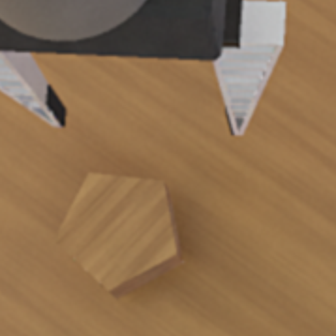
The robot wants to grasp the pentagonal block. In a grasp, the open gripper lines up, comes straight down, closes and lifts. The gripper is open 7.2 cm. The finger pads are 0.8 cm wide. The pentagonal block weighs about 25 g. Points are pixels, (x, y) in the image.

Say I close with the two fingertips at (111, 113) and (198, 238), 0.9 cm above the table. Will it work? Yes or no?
No
